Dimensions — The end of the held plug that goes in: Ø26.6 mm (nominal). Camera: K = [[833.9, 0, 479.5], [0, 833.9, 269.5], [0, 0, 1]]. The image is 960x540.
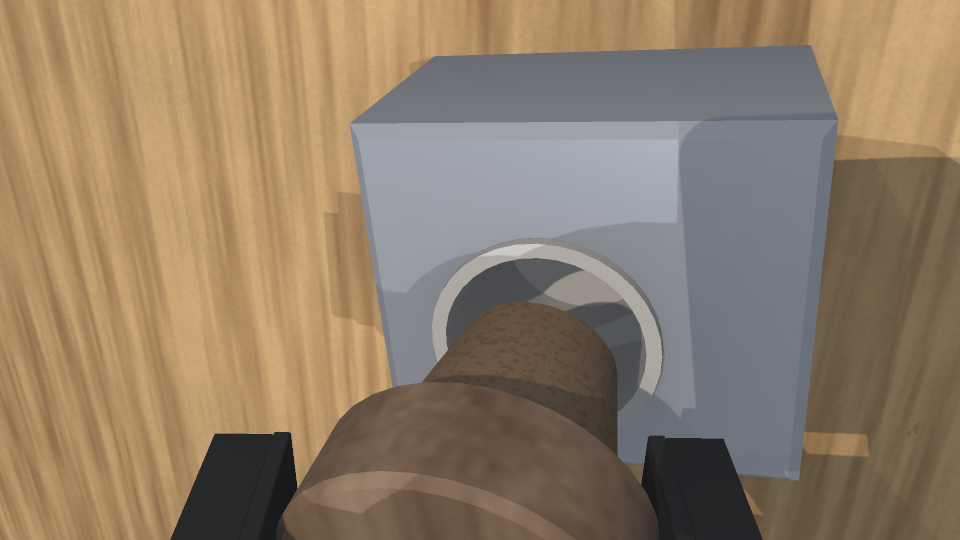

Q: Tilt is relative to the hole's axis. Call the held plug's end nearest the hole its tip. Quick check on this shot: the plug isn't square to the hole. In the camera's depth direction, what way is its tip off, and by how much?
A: Toward the camera, 7°
